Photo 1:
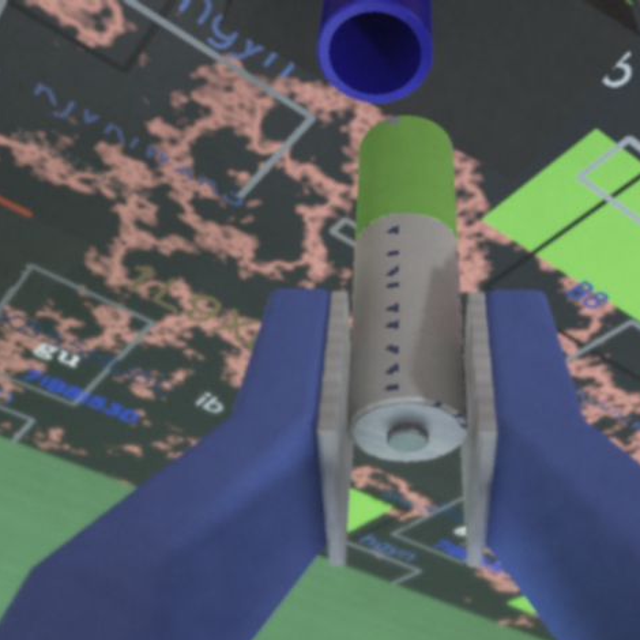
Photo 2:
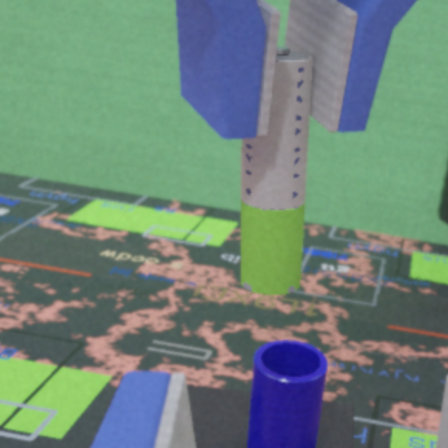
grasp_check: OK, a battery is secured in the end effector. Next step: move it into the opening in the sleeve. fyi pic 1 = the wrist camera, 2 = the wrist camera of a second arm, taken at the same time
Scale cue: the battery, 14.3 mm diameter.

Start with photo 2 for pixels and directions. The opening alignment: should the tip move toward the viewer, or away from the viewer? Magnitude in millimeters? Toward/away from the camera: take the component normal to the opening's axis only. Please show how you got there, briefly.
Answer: Photo 2: tip at (270, 283), opening at (291, 359)
Photo 1: tip at (405, 151), opening at (374, 54)
Let g be the gap along the axis, d the offset away from photo 2's camera, and s the offset to the right in photo 2
s ≈ -6.8 mm
In photo 2 it looks 17.4 mm out along the axis: 0.83 g + 0.56 d + 0.01 s = 17.4
In photo 1 it looks 13.8 mm out along the axis: 0.51 g + 0.78 d - 0.38 s = 13.8
Solving: g = 20.3 mm, d = 1.1 mm
=> 1.1 mm toward
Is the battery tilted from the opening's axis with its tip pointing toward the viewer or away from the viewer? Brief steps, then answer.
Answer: Tip at (270, 283)
50 mm back along its center line: (277, 54)
If it were straight, that would be at (289, 58)
The difference has a component of 4.1 px away from the viewer
At about 1.15 px/mm, that's 4.1 / 1.15 = 3.6 mm
Its back end leans asin(3.6 / 50) = 4° that way, so its tip points toward the viewer
=> Toward
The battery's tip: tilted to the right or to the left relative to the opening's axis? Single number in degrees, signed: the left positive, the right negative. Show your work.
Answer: Tip at (270, 283)
50 mm back along its center line: (277, 54)
If it were straight, that would be at (289, 58)
The difference has a component of 13.3 px to the left
At about 5.03 px/mm, that's 13.3 / 5.03 = 2.6 mm
Its back end leans asin(2.6 / 50) = 3° that way, so its tip points to the right
=> -3
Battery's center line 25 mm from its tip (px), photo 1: (406, 274)
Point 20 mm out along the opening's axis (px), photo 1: (371, 125)
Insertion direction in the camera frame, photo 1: [0.01, -0.73, 0.68]
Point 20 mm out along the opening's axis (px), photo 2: (298, 289)
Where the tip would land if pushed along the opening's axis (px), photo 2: (264, 353)
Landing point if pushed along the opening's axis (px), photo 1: (406, 79)
